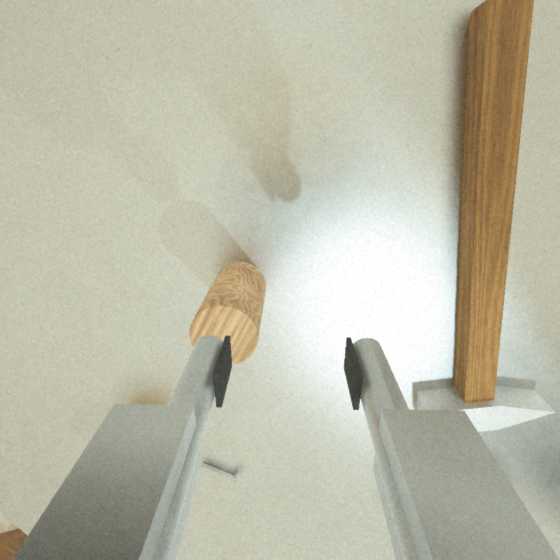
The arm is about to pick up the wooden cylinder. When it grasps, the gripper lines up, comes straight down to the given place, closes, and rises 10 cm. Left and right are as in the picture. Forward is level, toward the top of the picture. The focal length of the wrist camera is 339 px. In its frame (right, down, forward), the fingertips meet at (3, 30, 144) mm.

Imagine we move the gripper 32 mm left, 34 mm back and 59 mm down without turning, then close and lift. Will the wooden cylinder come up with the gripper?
No

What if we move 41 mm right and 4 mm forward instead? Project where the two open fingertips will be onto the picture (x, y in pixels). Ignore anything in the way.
(327, 344) and (443, 346)

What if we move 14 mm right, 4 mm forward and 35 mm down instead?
(269, 304) and (363, 305)

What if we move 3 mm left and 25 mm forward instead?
(220, 298) and (341, 299)

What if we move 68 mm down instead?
(249, 286) and (327, 286)

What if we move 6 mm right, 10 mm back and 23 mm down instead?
(252, 340) and (348, 341)

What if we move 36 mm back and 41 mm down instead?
(246, 361) and (329, 362)

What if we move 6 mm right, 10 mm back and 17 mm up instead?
(241, 397) and (364, 399)
